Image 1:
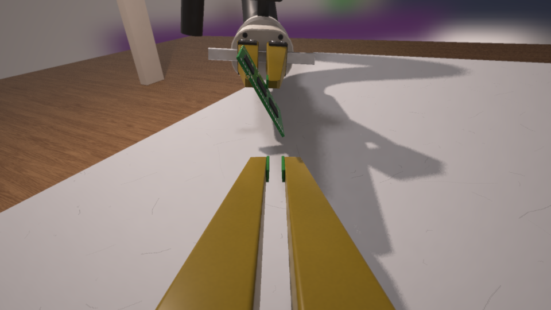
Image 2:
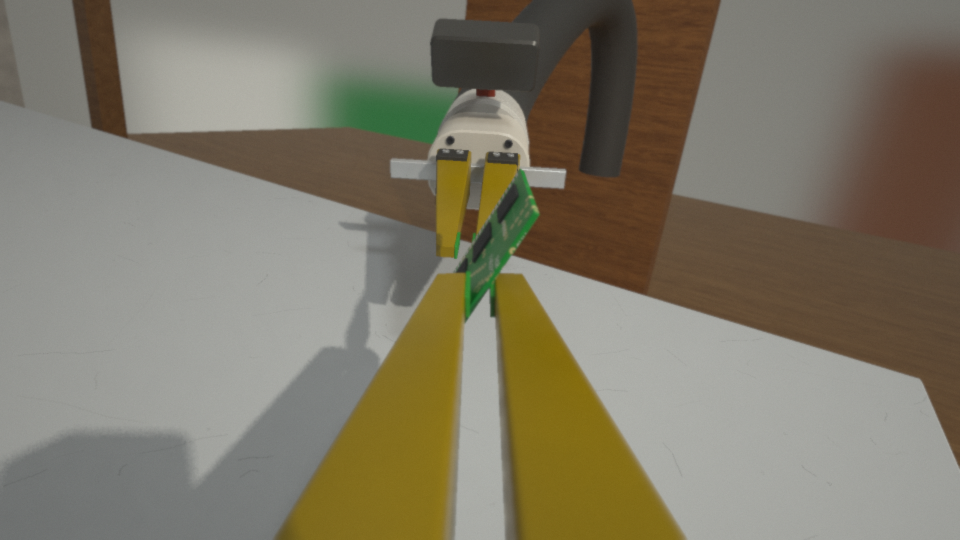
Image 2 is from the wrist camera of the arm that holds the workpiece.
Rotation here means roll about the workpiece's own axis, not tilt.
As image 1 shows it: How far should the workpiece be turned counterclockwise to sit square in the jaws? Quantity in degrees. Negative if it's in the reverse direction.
-31

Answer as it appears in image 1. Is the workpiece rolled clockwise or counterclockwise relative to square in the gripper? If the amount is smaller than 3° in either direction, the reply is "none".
counterclockwise

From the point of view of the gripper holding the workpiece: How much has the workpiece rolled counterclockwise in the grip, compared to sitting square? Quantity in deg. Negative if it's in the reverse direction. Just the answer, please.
-31

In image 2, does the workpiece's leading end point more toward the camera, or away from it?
away

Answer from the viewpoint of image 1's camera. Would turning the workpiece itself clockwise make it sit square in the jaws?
yes
